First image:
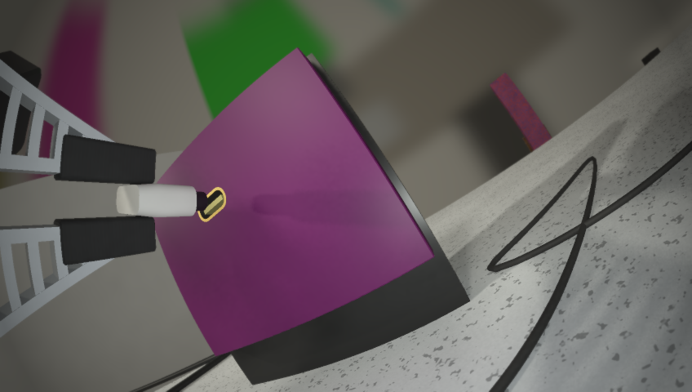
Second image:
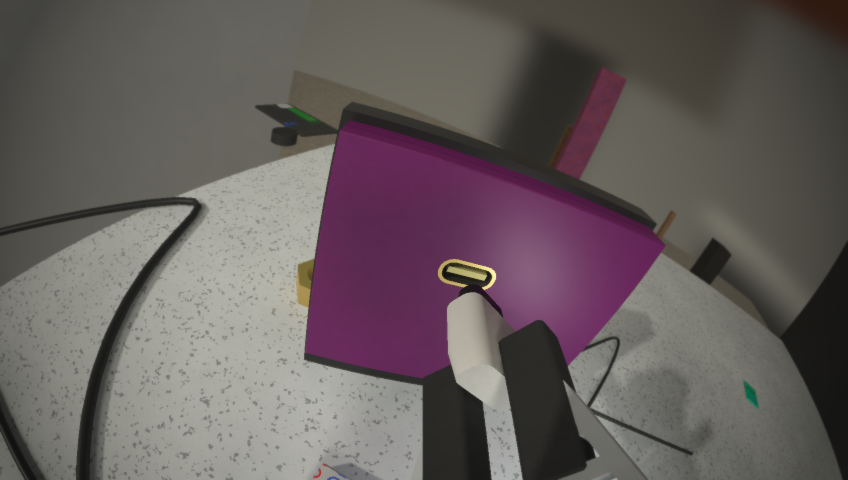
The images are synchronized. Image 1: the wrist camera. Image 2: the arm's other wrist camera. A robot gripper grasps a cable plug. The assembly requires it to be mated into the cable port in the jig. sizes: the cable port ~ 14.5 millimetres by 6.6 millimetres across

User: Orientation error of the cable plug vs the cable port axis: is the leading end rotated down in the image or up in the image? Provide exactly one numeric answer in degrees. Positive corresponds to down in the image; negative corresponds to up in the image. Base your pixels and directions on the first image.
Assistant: 1

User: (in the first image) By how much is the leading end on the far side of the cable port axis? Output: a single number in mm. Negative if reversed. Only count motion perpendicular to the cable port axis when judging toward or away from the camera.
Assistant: -2.2

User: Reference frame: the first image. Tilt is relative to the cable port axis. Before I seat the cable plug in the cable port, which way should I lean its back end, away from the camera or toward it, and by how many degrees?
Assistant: Toward the camera, by 4 degrees.

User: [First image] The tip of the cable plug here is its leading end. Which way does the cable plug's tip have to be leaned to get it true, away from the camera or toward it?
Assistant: Away

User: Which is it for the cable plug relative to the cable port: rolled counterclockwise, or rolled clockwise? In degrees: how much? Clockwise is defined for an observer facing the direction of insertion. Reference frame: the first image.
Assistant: 32 degrees clockwise

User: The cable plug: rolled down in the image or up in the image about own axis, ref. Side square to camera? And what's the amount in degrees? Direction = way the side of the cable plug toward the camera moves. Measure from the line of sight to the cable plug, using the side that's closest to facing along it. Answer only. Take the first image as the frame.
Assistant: 0 degrees
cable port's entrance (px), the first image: (211, 204)
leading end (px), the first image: (195, 201)
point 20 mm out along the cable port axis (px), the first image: (170, 205)
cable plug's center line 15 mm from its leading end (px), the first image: (159, 200)
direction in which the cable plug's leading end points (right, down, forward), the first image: [0.34, 0.03, 0.94]
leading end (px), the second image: (480, 303)
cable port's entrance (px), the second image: (467, 275)
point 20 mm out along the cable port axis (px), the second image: (476, 330)
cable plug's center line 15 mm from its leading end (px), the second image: (487, 347)
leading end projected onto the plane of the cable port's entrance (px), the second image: (475, 277)
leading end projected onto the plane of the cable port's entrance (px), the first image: (215, 201)

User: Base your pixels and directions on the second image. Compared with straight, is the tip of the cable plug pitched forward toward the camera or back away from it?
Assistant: The tip is pitched back away from the camera.

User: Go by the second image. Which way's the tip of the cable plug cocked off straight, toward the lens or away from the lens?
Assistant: Away

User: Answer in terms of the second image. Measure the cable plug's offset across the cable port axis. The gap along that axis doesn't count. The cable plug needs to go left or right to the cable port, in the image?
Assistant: Left

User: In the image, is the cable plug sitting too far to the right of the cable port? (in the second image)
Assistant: Yes

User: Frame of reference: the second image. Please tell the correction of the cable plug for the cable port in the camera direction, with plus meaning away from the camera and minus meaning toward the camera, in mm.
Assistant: -1.3 mm
